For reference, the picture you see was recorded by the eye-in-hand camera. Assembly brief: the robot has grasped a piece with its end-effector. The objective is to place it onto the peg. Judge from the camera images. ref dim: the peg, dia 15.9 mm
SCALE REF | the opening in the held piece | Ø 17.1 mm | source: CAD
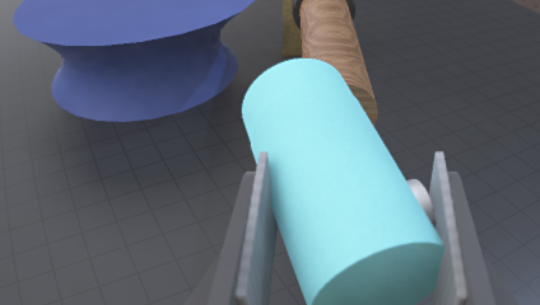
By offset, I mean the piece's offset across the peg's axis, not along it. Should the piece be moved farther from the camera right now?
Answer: Yes

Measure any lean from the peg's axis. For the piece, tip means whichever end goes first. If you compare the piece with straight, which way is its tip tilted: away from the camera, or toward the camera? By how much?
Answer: Toward the camera, 10 degrees

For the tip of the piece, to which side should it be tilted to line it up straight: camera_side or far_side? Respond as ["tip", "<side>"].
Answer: ["tip", "far_side"]

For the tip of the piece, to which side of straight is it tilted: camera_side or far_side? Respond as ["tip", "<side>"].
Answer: ["tip", "camera_side"]

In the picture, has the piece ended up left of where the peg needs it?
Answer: Yes

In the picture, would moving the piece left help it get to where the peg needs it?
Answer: No

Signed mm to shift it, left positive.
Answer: -9.7 mm

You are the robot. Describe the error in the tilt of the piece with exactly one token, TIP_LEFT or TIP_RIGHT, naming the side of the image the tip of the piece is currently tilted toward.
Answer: TIP_LEFT

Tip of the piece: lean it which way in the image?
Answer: Right
